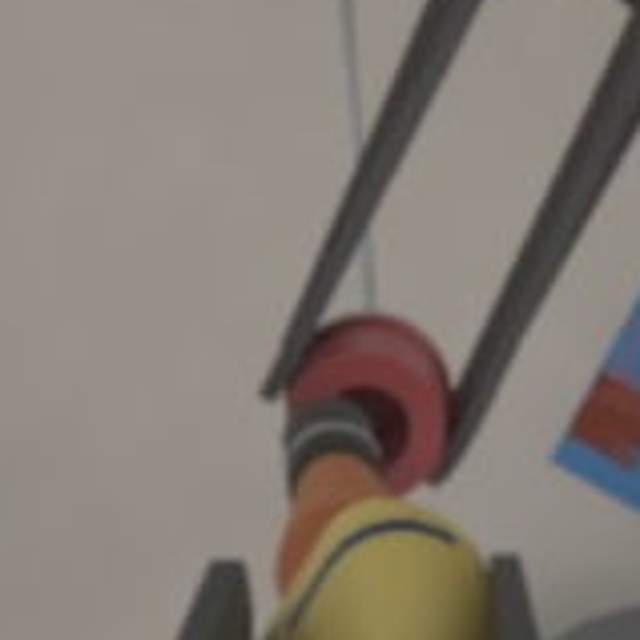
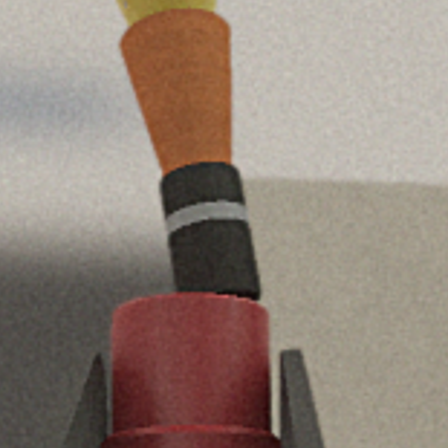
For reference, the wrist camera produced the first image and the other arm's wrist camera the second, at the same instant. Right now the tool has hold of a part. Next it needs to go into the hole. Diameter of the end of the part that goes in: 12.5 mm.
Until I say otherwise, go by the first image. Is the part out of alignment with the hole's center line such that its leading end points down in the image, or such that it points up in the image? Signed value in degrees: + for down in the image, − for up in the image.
-6
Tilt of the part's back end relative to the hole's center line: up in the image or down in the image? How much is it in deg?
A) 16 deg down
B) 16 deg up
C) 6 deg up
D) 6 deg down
D
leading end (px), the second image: [220, 303]
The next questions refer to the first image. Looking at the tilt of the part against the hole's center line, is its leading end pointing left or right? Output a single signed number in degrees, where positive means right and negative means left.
-7
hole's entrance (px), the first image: [365, 429]
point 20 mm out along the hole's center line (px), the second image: [190, 181]
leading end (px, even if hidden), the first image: [327, 438]
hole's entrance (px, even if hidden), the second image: [191, 313]
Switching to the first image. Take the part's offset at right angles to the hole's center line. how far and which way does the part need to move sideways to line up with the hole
5.2 mm right
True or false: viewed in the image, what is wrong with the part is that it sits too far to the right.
False
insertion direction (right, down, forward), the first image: [-0.03, -0.28, 0.96]
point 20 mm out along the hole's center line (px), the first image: [360, 468]
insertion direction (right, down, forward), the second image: [0.01, 0.97, -0.25]
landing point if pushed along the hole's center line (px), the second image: [221, 318]
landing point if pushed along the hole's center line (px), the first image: [328, 434]
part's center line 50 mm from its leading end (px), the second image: [169, 4]
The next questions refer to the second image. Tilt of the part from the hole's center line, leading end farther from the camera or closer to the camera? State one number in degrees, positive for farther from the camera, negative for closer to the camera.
-2
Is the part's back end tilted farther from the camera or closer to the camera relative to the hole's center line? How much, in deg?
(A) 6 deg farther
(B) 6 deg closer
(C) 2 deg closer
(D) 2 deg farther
D
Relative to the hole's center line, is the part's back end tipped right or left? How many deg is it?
left, 9 deg
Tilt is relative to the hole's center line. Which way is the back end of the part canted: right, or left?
It's canted left.
